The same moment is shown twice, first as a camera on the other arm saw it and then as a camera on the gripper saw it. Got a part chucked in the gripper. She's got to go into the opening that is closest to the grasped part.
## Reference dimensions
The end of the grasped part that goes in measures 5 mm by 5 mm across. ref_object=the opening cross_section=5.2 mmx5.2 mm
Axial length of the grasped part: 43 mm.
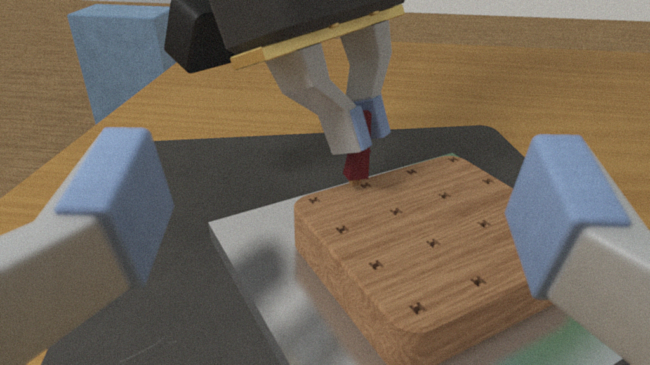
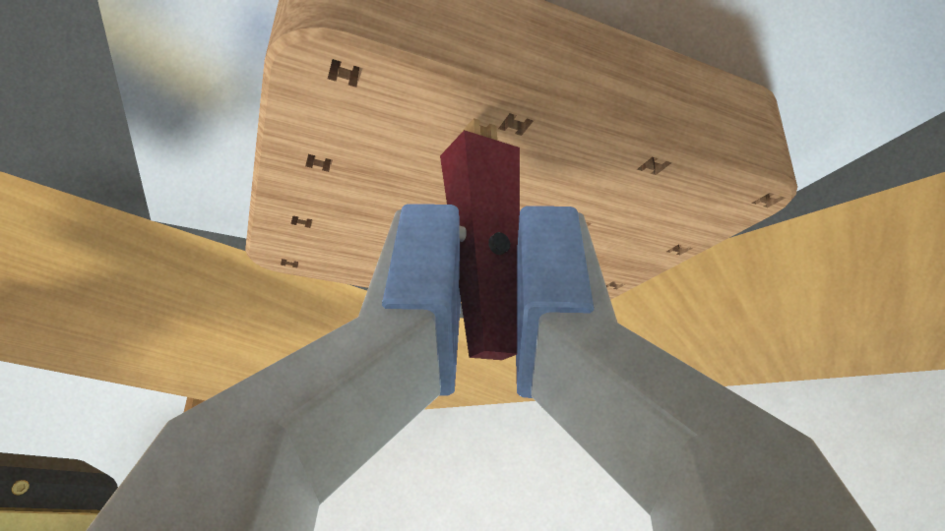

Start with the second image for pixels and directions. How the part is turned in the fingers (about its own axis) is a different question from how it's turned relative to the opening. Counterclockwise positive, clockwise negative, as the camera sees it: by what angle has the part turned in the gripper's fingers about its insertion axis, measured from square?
-32.1°
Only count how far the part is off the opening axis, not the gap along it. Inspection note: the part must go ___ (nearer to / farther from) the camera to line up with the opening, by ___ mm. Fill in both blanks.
Farther from, 3 mm
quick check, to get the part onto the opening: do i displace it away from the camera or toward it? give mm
away from the camera, 3 mm
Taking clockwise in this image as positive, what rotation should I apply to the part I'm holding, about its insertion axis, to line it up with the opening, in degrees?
-8.3°
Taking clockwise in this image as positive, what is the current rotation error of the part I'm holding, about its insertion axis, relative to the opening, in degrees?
+8.3°
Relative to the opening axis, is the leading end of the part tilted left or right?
Left
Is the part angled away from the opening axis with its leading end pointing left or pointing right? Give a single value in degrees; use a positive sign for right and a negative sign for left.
-4.7
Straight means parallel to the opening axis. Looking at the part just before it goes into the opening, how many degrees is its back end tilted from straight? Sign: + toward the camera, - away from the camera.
-2.0°
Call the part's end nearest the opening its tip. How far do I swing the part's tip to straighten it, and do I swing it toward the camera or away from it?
2.0°, away from the camera
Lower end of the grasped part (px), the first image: [354, 184]
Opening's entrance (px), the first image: [365, 185]
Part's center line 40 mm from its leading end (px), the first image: [363, 118]
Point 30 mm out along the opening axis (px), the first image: [368, 138]
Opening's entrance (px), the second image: [515, 124]
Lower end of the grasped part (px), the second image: [478, 128]
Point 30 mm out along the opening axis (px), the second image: [516, 264]
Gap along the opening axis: 3 mm
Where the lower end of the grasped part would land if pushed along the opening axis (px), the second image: [478, 114]
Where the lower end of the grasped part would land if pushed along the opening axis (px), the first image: [354, 188]
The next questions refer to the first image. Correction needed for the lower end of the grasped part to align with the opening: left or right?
Right
